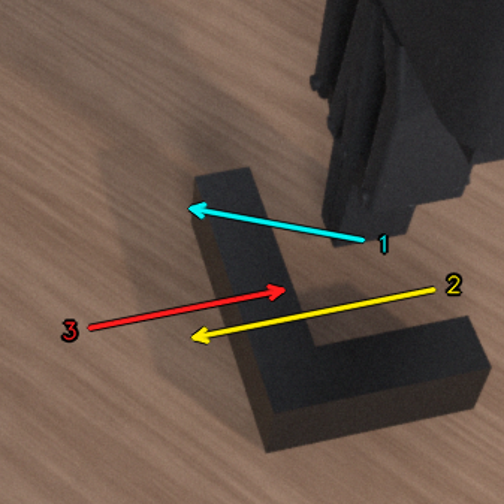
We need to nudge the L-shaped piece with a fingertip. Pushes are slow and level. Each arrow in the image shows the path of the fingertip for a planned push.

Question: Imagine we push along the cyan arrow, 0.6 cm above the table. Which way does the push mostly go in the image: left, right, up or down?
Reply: left

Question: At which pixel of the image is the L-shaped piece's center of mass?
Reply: (305, 329)

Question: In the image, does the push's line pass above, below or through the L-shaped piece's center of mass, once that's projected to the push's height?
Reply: Above it

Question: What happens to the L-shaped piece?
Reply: It slides, and turns counterclockwise by about 25° (seen from above).
